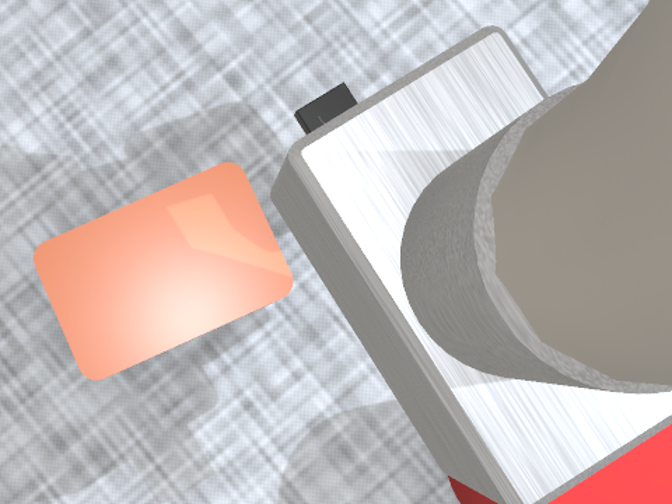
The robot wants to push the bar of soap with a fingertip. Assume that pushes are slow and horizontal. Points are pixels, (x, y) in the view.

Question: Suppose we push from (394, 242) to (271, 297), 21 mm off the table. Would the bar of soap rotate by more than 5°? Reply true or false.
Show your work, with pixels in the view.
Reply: In the view, it goes mostly left.
The center of mass is at (164, 272).
The push's line passes below the center of mass.
Pushing left, below the center of mass, turns it clockwise.
Answer: true
